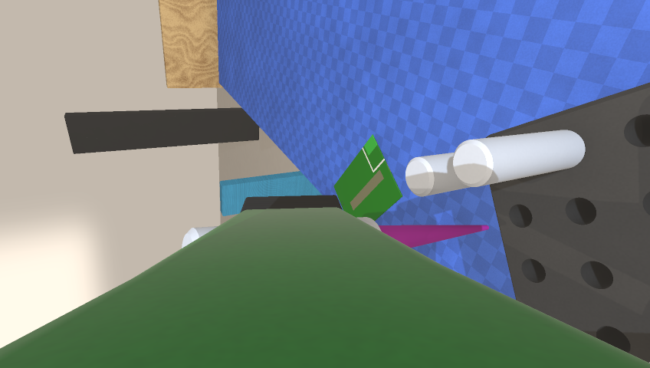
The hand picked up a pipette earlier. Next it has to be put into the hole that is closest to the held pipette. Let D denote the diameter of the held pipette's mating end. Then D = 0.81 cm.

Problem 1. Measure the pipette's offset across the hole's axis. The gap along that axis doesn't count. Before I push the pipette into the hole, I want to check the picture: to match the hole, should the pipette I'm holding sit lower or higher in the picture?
higher
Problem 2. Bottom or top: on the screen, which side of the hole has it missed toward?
bottom
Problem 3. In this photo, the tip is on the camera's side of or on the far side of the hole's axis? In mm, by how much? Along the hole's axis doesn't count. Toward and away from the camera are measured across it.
Far side, 2 mm
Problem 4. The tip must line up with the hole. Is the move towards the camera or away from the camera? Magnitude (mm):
Towards, 2 mm
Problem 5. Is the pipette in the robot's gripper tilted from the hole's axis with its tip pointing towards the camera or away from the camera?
Away
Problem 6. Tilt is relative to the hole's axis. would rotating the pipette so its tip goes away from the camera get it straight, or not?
no
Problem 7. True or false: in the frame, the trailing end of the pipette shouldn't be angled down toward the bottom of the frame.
False
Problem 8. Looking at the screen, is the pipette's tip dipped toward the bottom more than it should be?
Yes
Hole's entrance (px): [520, 215]
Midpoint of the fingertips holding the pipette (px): [292, 244]
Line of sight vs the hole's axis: 35 degrees
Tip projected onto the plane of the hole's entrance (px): [516, 219]
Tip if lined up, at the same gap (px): [490, 224]
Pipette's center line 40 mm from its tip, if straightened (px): [397, 253]
